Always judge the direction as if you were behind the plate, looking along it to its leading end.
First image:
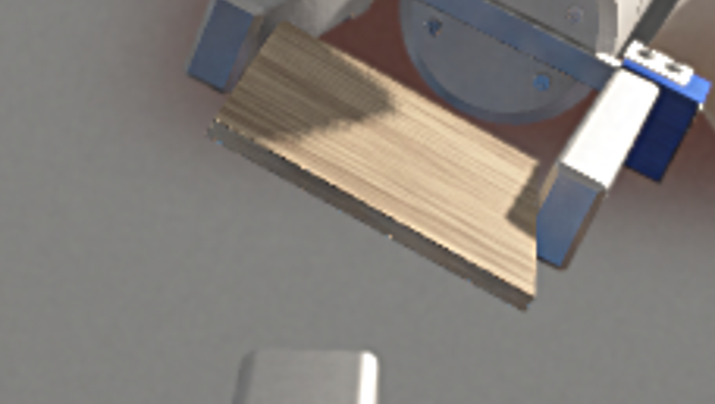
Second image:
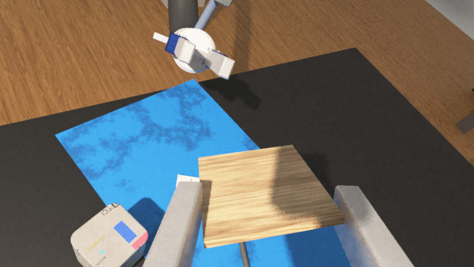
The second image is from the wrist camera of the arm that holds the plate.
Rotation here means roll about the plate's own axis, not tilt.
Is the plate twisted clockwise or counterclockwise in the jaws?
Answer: counterclockwise
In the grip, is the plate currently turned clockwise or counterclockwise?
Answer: counterclockwise
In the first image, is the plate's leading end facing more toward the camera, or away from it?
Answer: toward
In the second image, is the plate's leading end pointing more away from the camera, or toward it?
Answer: away
